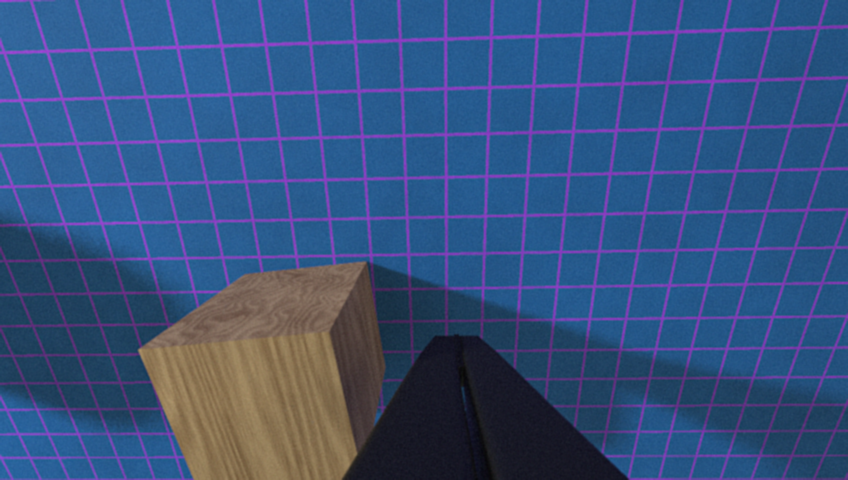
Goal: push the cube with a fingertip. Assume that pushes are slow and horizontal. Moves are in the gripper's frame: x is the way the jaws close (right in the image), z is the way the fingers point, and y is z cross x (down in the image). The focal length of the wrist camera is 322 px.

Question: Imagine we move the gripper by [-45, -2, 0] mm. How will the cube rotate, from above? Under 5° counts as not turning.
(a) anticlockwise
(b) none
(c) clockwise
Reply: a

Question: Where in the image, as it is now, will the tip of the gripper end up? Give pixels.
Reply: [338, 338]

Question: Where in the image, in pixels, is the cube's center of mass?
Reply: [294, 360]
